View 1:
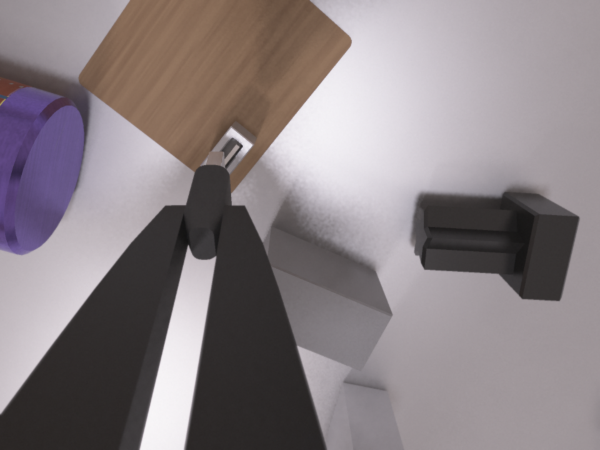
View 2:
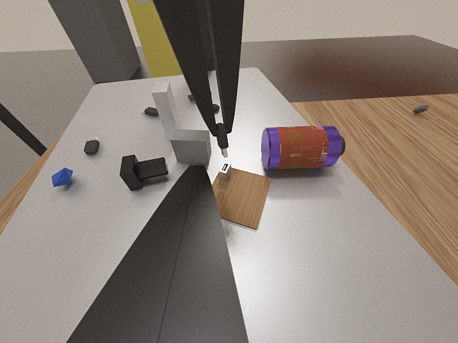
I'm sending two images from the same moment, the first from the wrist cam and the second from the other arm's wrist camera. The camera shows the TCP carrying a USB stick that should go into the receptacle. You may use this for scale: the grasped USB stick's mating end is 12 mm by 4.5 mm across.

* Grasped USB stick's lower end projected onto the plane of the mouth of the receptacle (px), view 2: (225, 166)
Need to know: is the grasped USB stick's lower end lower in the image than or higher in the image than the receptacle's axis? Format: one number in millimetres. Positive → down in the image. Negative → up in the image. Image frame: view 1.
0.7
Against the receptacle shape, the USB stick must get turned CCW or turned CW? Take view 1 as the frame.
CW
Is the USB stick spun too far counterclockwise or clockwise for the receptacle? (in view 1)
Counterclockwise
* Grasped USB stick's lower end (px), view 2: (224, 155)
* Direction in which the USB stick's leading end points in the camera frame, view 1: [-0.02, -0.59, 0.81]
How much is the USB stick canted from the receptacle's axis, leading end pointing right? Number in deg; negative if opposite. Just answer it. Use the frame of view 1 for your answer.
0
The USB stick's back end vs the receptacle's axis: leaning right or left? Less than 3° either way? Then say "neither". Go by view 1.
neither
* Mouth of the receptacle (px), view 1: (227, 155)
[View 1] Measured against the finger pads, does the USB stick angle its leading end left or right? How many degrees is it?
0°
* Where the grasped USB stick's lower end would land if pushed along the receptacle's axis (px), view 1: (225, 157)
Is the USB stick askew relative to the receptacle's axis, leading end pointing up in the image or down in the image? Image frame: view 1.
Up
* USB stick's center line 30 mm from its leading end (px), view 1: (206, 226)
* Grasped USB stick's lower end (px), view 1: (217, 168)
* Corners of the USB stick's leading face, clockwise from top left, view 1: (208, 151), (223, 151), (226, 185), (212, 185)
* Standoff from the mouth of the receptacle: 19.0 mm
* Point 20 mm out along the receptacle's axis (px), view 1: (219, 166)
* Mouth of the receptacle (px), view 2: (224, 167)
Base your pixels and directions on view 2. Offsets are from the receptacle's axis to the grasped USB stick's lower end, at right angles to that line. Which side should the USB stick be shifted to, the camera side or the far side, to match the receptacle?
The camera side, 0.9 mm.
